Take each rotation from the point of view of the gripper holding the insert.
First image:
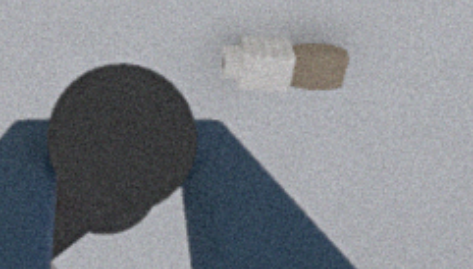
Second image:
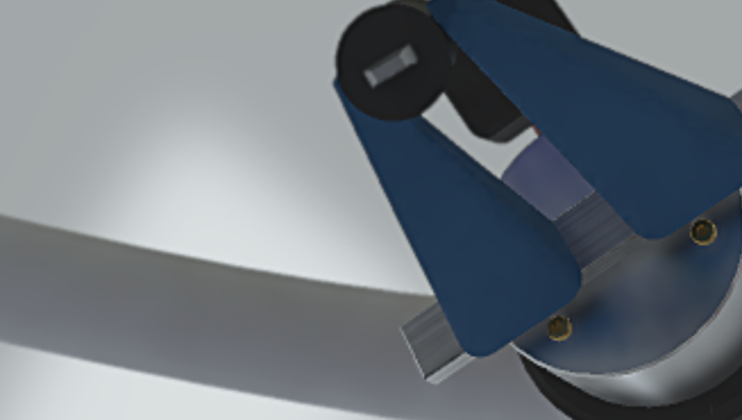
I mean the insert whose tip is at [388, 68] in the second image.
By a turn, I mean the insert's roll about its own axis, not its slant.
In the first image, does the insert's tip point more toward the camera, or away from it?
away

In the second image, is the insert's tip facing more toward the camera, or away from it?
toward

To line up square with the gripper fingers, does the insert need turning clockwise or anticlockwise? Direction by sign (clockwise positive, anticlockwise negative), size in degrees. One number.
+7
